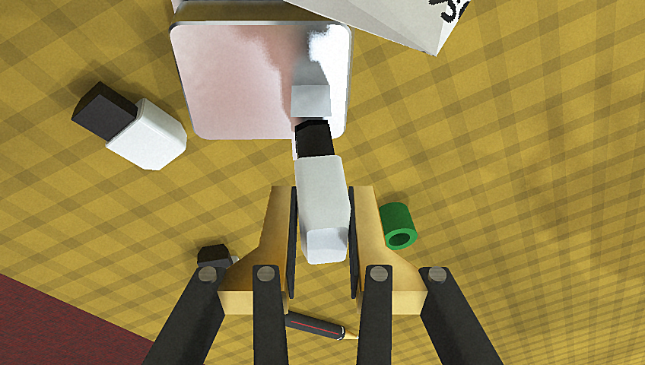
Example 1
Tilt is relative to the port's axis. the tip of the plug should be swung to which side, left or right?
right

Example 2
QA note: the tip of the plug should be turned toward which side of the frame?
Right

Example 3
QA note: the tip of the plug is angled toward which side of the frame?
Left

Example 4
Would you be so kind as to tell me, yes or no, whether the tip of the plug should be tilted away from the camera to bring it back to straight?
Yes

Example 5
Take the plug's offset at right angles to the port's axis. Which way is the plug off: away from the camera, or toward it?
toward

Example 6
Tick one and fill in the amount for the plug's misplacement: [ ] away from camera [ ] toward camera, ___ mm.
Toward camera, 6 mm

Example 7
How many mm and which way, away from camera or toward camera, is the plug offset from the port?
6 mm toward the camera.
